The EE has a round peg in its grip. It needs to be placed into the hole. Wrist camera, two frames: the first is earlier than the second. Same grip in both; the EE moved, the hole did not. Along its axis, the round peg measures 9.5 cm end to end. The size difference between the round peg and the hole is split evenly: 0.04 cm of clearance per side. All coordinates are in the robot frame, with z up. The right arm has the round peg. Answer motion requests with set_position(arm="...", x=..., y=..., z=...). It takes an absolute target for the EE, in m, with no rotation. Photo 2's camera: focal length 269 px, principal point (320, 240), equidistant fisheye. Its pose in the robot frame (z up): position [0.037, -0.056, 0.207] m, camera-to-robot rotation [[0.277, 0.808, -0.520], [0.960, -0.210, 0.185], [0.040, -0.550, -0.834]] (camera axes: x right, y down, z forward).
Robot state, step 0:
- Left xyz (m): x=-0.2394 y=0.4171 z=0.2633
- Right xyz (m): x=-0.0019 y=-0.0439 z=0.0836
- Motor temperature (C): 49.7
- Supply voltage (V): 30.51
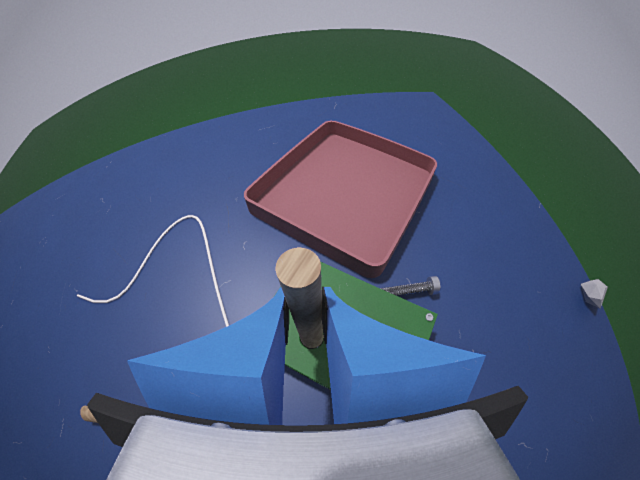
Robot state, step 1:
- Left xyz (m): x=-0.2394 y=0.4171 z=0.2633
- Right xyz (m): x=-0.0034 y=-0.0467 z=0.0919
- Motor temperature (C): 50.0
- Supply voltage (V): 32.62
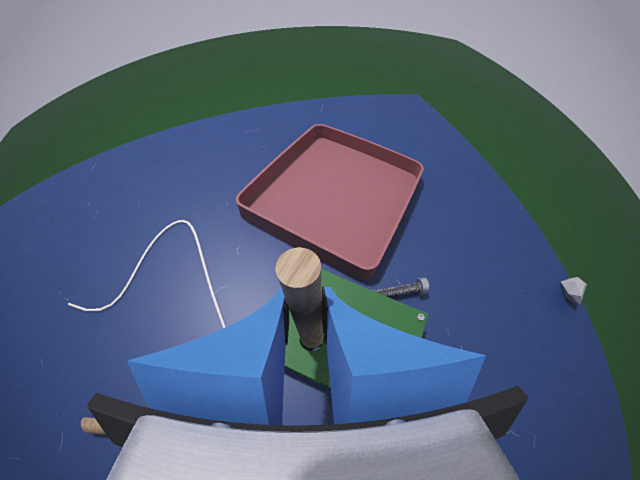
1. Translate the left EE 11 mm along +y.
set_position(arm="left", x=-0.2394, y=0.4281, z=0.2633)
